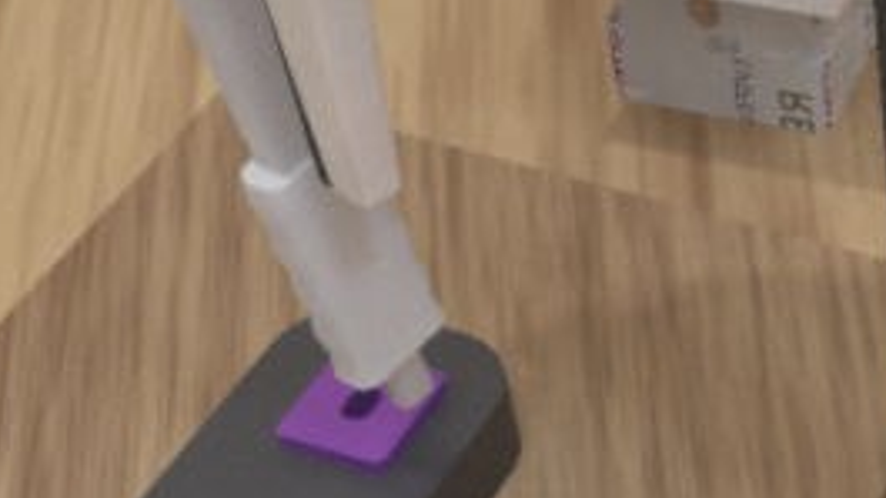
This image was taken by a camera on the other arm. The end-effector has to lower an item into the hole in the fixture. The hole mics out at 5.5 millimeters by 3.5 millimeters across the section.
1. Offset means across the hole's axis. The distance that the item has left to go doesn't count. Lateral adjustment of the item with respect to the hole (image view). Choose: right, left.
Left
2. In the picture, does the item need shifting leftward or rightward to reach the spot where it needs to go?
It needs shifting leftward.
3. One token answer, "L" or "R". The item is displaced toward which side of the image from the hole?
R
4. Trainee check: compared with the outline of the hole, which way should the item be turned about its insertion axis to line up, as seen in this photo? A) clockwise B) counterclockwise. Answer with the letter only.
B
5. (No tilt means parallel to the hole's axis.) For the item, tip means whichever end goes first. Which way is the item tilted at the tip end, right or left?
Right
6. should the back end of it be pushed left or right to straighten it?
right
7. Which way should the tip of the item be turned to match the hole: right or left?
Left
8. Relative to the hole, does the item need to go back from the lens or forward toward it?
Back from the lens, 4.3 mm.
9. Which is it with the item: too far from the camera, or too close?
Too close to the camera, 4.3 mm.
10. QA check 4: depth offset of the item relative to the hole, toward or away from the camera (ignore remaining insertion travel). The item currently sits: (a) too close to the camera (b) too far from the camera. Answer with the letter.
a
